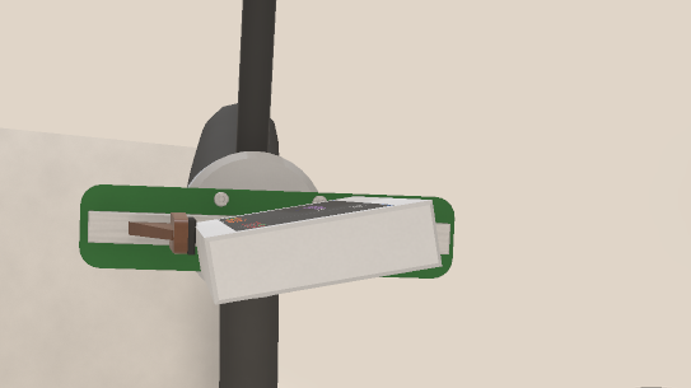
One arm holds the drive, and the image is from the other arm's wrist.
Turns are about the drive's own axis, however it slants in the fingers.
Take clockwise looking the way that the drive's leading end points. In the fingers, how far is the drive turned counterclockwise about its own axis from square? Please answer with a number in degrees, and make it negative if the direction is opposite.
-11.4
